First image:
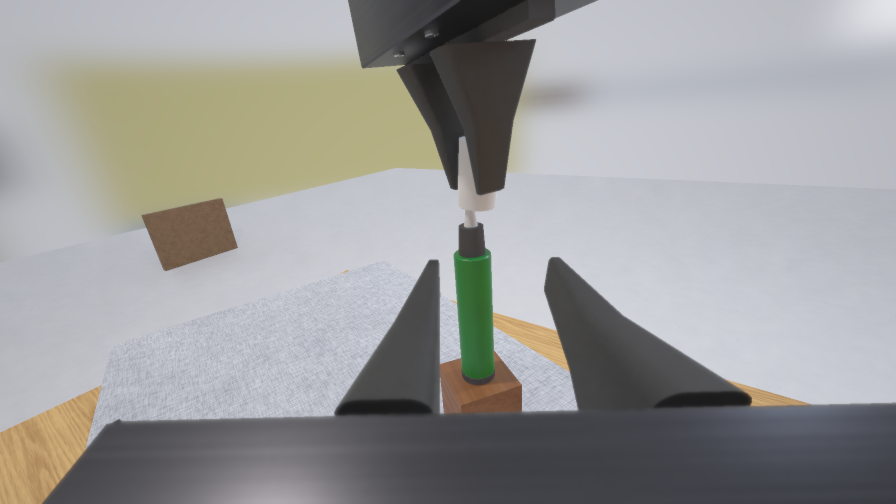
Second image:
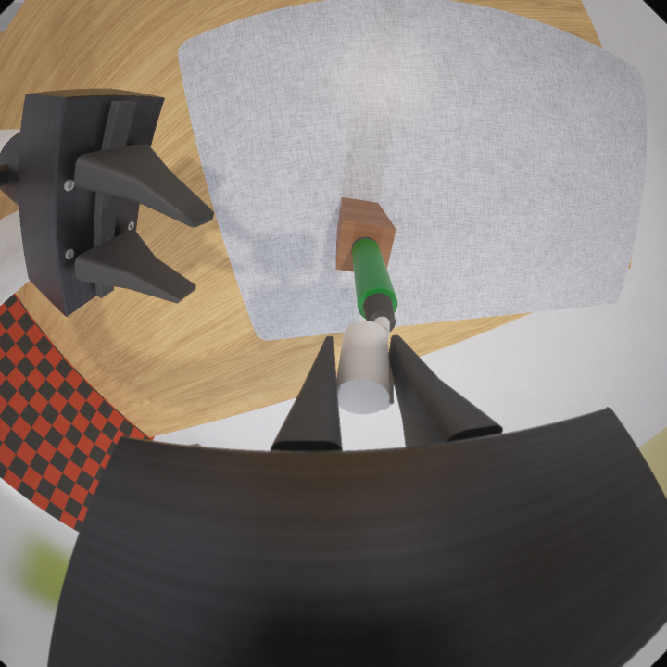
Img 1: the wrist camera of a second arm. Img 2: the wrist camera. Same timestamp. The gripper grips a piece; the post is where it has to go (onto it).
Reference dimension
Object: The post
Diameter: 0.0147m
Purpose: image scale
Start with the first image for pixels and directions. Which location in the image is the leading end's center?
[476, 205]
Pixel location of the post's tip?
[469, 206]
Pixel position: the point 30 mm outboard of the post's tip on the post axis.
[466, 146]
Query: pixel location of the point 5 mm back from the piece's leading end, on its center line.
[477, 195]
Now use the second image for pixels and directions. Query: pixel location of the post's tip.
[384, 337]
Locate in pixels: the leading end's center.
[365, 338]
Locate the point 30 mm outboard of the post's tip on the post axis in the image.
[393, 389]
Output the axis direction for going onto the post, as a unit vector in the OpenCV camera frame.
[0.03, -0.61, 0.80]
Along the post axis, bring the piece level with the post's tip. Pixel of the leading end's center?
[365, 335]
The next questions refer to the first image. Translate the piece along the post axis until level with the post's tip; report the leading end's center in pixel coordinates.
[476, 209]
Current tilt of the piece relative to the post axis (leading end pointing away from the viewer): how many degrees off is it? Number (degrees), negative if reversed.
4
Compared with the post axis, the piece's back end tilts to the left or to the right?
right
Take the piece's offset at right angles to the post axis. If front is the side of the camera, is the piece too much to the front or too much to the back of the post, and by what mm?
Too much to the front, 7.5 mm.
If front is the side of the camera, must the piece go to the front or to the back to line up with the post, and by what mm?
To the back, 7.5 mm.
